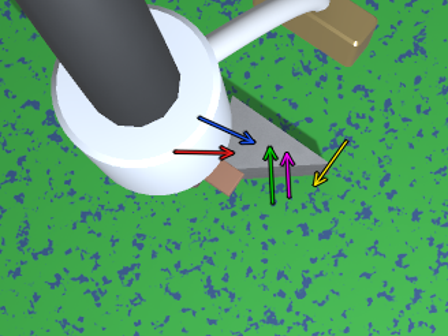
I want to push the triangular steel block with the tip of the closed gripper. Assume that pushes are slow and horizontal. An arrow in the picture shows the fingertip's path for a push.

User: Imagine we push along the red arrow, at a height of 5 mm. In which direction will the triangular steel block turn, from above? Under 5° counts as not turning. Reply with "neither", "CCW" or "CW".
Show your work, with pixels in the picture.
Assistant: The push goes from (175, 151) to (232, 153).
In the picture, it goes mostly right.
The center of mass is at (258, 149). Projected to the push's height, it's at (259, 153).
The push's line passes through the center of mass.
Pushing right, through the center of mass, slides it with almost no turn.
Answer: neither
